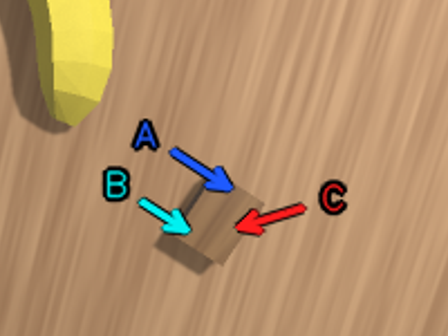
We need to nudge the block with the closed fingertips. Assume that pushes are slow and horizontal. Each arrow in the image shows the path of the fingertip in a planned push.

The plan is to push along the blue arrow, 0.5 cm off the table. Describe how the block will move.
It slides, and turns clockwise by about 30° (seen from above).
